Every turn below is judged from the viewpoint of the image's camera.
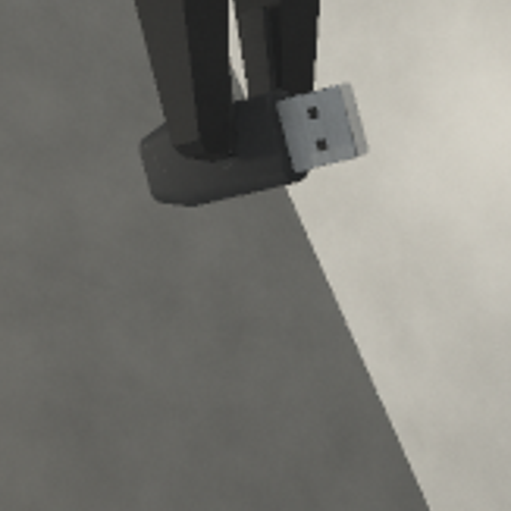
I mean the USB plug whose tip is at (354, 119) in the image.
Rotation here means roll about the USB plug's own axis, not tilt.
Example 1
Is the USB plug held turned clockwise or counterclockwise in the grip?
counterclockwise
